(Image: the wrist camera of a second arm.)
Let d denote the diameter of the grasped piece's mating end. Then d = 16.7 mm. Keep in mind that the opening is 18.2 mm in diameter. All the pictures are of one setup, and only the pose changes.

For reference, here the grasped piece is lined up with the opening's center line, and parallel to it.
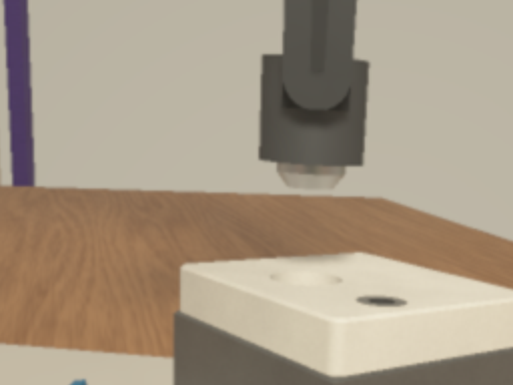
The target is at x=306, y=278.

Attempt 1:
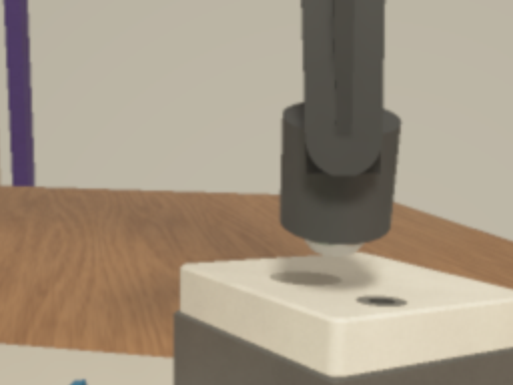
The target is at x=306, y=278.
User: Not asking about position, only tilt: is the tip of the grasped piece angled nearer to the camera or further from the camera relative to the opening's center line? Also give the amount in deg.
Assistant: 16.2° further
